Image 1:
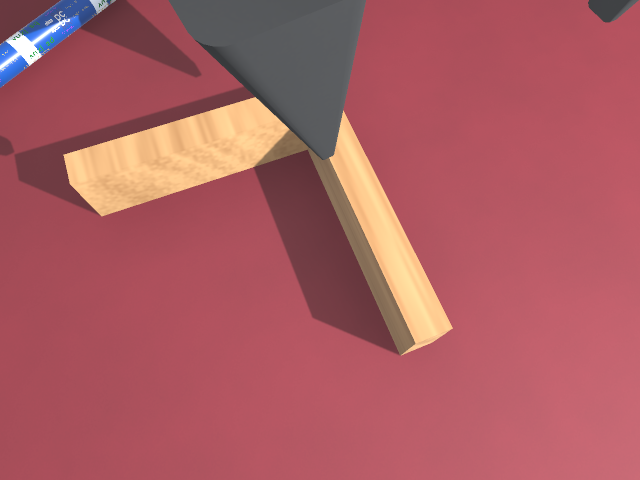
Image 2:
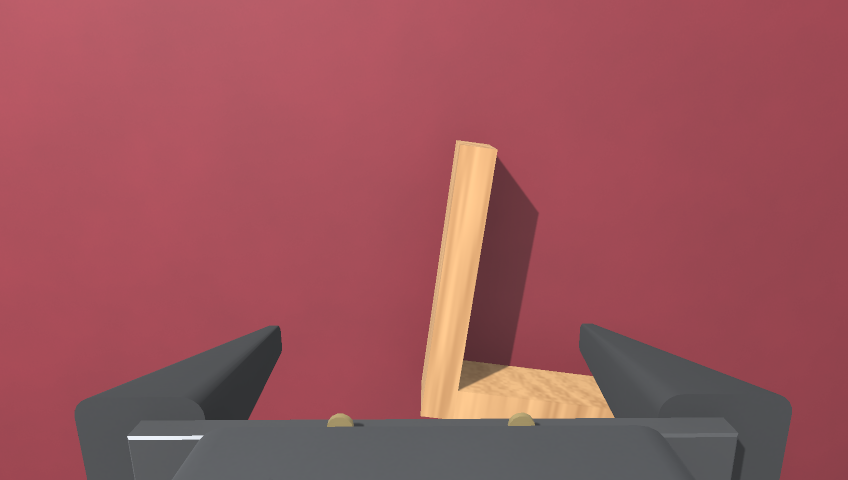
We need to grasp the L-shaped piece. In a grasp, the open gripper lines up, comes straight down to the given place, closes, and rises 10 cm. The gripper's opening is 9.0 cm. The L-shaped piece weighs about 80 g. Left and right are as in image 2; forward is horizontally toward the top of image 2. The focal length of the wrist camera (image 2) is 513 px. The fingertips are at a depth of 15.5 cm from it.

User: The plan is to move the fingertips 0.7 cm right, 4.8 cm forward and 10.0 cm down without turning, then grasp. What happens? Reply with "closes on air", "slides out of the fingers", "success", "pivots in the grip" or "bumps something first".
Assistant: success

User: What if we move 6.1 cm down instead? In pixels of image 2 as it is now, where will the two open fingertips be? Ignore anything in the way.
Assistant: [321, 275] and [537, 273]

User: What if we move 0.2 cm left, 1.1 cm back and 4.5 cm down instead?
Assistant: [310, 313] and [540, 312]

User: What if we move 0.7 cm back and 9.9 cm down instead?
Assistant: [338, 263] and [520, 261]

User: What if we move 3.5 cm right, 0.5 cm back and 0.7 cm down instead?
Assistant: [399, 343] and [683, 341]
